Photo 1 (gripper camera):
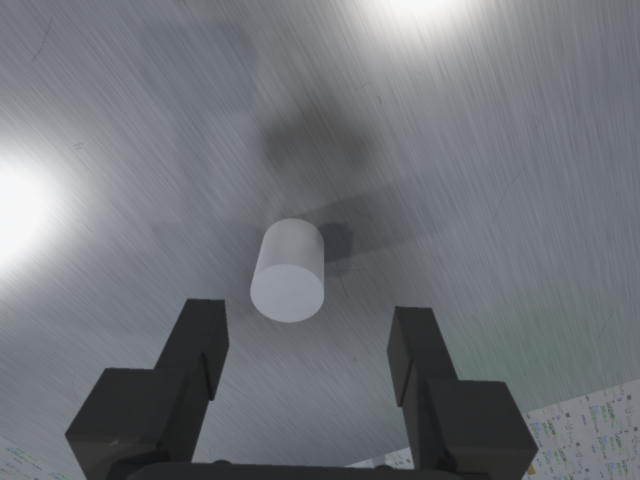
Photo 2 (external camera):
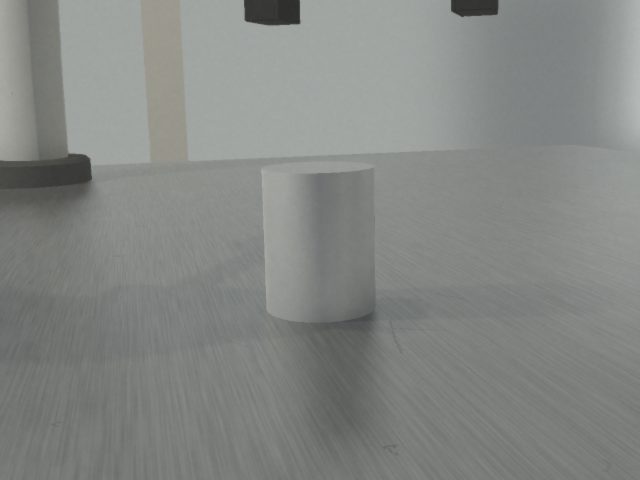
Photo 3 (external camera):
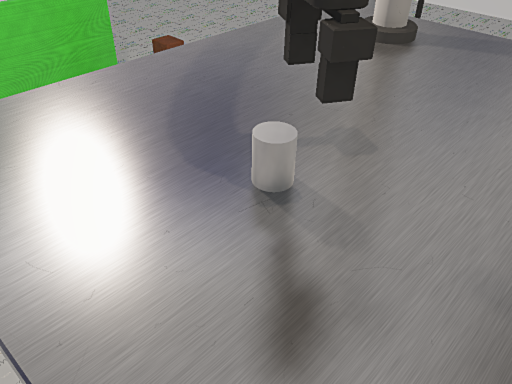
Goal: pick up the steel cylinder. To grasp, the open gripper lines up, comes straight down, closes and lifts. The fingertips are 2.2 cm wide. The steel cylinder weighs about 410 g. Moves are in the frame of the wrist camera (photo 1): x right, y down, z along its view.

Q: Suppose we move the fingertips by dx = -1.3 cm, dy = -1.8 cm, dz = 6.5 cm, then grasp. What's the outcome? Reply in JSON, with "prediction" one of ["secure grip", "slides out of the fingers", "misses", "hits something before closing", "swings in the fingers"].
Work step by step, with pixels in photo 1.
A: Open fingertips: [233, 263] and [343, 267]
Their height above the table: 3.2 cm
Way in: clear.
The fingers overlap it by 1.6 cm from their tips.
Width at the pads: 3.6 cm
Once gripped, the pads press on it head-on.
Weight: about 410 g
Center of mass: [290, 267], 0.7 cm horizontally from the middle of where it's gripped
The pads can hold that.
Answer: {"prediction": "secure grip"}
